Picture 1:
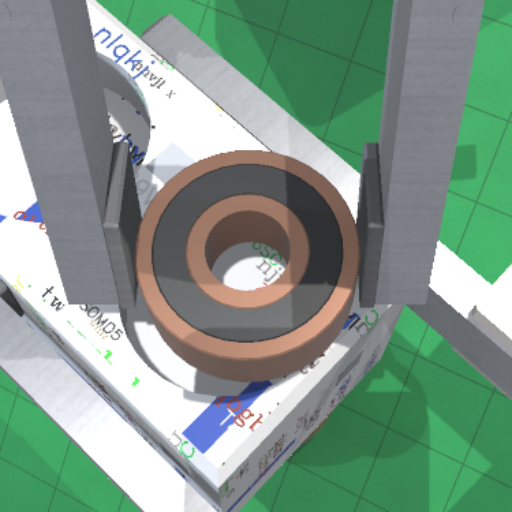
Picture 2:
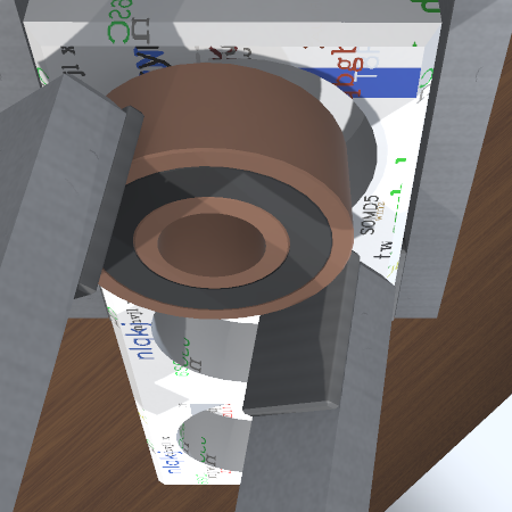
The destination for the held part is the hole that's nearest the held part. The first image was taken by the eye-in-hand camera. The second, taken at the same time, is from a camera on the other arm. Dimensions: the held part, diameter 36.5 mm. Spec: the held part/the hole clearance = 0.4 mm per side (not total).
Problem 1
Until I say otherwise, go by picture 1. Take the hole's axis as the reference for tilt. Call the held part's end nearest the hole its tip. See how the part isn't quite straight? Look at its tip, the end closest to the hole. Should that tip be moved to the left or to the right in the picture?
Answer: Left

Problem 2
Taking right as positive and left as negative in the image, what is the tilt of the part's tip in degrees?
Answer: 2.0°

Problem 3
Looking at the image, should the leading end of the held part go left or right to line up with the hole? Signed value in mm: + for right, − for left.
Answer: -4

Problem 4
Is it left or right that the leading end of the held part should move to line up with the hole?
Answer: Left

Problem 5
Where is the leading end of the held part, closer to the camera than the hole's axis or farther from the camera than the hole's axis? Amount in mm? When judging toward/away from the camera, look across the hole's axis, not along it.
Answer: 1 mm farther

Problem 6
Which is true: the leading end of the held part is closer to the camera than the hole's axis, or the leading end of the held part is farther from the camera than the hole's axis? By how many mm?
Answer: 1 mm farther
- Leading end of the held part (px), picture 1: (250, 279)
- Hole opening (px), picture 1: (225, 291)
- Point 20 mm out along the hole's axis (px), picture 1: (223, 250)
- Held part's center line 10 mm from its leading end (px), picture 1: (248, 258)
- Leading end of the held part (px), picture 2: (214, 164)
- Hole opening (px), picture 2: (244, 162)
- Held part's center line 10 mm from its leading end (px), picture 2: (212, 221)
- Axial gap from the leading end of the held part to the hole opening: 2 mm
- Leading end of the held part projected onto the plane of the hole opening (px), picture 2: (215, 151)
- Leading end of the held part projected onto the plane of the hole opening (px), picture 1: (250, 283)
